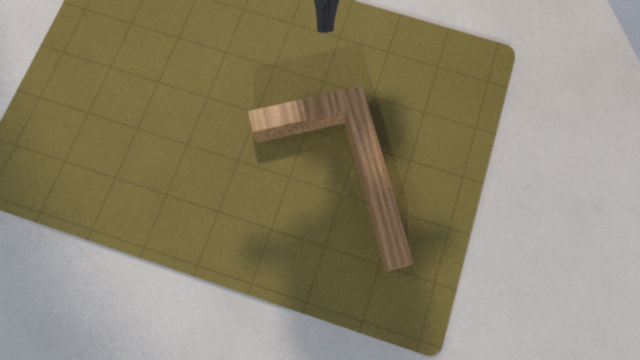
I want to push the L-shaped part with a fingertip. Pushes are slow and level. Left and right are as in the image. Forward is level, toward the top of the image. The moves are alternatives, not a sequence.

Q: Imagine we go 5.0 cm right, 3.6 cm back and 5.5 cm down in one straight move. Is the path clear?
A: Yes

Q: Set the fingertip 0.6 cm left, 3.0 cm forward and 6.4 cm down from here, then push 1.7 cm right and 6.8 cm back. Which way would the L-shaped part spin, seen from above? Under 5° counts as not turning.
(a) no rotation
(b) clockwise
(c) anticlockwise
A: a

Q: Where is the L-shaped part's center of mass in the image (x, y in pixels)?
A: (347, 156)
